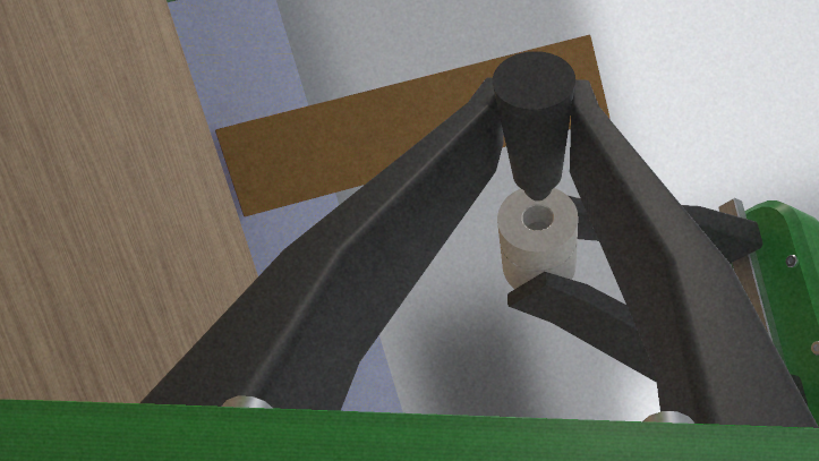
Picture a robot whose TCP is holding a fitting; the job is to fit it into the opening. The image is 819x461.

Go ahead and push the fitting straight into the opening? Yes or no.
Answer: Yes. It's lined up and straight, so slide it straight in.
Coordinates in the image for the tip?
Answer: [538, 193]
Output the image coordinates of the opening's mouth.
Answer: [537, 217]
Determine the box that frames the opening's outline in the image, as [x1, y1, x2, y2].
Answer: [522, 204, 552, 229]
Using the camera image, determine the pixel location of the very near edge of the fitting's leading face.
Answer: [538, 201]
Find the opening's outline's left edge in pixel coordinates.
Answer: [522, 217]
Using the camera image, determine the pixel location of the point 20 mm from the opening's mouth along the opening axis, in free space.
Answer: [536, 172]
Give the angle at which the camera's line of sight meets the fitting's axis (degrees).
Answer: 36.9
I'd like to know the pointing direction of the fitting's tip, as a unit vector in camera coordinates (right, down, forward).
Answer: [0.00, 0.66, 0.76]
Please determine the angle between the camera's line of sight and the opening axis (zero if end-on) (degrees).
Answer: 34.9
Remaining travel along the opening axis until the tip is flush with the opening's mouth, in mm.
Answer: 11 mm
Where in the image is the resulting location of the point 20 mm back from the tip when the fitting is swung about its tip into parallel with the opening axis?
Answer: [536, 144]
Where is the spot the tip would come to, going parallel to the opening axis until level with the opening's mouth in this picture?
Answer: [538, 217]
